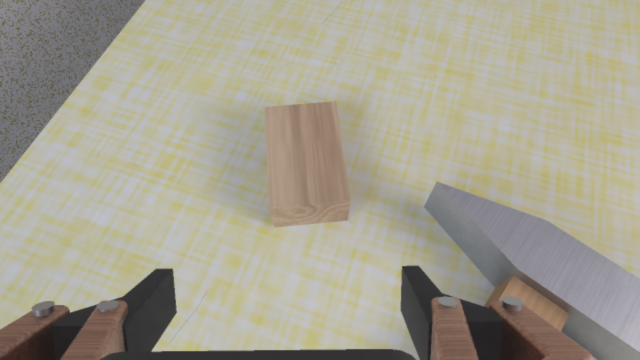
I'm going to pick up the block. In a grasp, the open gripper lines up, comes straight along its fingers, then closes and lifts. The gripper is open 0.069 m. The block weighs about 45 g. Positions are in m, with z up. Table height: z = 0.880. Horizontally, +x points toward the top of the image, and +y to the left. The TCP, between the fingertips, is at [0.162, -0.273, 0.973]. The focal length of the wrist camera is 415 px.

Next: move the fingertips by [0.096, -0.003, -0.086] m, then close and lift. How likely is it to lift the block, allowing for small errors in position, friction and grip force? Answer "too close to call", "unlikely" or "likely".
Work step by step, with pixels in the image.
Open fingertips: [252, 163] and [367, 162]
Their height above the table: 0.007 m
Way in: clear.
The fingers overlap it by 0.032 m from their tips.
Width at the pads: 0.044 m
Once gripped, the pads press on it head-on.
Weight: about 45 g
Center of mass: [305, 163]
The pads can hold that.
Answer: likely

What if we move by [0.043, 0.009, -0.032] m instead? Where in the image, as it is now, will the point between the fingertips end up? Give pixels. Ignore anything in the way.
[276, 205]

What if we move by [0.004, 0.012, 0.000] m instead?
[248, 276]

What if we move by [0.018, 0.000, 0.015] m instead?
[286, 216]

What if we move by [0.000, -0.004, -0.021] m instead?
[303, 304]

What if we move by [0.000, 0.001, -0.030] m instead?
[291, 309]

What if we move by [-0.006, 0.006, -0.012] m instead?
[272, 317]

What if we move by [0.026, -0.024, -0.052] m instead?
[352, 259]
